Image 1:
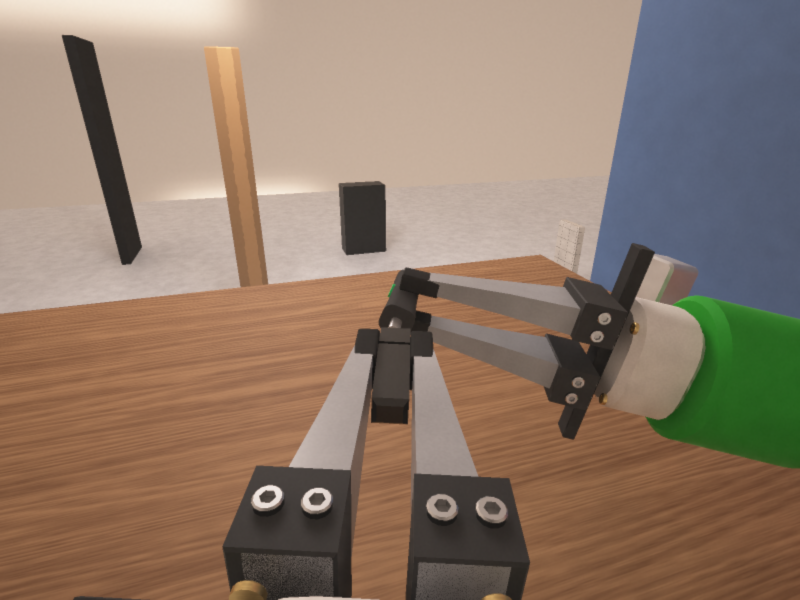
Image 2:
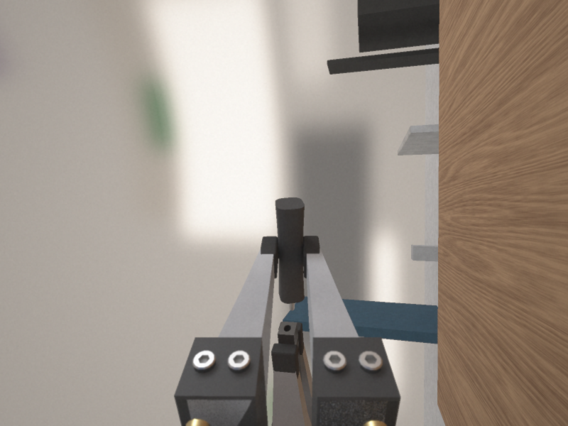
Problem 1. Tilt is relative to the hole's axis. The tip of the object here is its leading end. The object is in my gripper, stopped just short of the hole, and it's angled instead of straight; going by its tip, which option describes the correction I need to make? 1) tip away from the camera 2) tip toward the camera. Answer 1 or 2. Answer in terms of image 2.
2
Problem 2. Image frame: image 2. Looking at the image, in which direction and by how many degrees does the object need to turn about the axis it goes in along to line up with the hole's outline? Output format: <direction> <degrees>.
clockwise 20
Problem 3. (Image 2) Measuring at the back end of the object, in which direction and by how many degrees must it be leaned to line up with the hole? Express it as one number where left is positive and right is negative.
+3°
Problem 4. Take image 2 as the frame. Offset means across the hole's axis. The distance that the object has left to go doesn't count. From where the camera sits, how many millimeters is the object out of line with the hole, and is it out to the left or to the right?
3 mm, to the right
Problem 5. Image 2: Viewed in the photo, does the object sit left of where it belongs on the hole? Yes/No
No
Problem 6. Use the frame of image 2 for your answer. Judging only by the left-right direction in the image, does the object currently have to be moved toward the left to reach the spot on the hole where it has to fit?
Yes
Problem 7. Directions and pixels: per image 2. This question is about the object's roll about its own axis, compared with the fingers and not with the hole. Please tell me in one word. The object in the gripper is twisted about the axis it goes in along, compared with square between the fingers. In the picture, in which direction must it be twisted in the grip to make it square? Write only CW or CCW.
CW
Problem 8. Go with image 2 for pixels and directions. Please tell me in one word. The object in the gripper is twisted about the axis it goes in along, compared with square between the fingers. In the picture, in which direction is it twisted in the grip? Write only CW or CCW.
CCW
